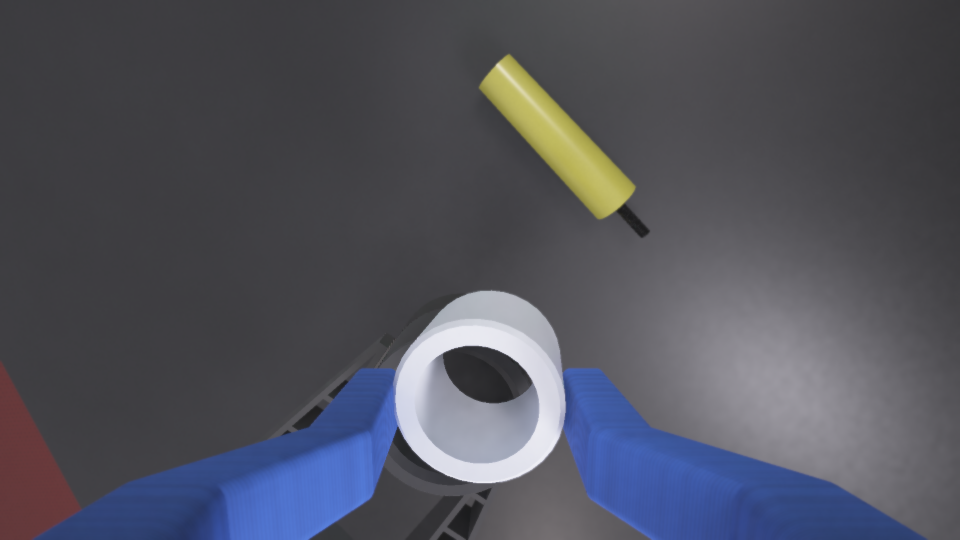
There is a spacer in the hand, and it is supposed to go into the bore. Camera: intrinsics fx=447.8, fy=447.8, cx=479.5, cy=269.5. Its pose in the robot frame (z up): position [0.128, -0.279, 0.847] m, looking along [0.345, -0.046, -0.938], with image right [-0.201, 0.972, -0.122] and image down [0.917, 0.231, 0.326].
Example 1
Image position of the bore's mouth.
(449, 418)

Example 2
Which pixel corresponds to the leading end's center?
(490, 357)

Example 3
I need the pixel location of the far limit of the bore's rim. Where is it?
(442, 478)

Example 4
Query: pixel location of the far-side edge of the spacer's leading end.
(482, 420)

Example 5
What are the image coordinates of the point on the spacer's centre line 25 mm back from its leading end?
(477, 401)

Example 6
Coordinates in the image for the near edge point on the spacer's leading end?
(499, 291)

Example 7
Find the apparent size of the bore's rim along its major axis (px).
134 px

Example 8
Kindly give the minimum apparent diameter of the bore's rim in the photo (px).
124 px

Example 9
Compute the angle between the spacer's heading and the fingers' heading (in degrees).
8°

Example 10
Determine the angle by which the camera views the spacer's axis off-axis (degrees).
22°

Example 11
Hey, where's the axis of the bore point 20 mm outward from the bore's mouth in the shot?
(440, 460)

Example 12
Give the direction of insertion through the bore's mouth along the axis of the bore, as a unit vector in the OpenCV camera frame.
[0.03, -0.17, 0.99]

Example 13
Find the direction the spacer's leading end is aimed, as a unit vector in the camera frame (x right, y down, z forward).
[0.13, -0.17, 0.98]

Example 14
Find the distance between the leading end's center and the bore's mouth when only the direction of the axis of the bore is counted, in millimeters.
2.9 mm

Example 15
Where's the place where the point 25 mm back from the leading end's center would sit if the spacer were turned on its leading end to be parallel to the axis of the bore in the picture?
(489, 401)

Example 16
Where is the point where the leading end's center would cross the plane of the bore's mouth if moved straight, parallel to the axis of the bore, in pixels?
(490, 353)

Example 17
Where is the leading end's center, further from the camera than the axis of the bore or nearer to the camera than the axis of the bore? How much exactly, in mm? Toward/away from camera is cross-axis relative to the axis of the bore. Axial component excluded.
Nearer, 19.9 mm

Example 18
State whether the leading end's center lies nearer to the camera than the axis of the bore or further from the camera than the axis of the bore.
Nearer

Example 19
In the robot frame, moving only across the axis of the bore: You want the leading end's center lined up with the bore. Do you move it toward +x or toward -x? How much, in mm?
+x, 20.3 mm

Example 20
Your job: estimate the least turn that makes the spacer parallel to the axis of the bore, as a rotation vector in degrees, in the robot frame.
[-6, -1, -1]

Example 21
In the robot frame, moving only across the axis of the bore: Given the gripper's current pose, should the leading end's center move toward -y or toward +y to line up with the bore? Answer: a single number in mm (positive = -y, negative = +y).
+6.9

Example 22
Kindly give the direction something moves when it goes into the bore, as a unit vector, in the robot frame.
[0.18, -0.05, -0.98]

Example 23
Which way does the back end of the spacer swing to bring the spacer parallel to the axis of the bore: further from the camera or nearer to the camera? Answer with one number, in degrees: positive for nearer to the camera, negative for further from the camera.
+1
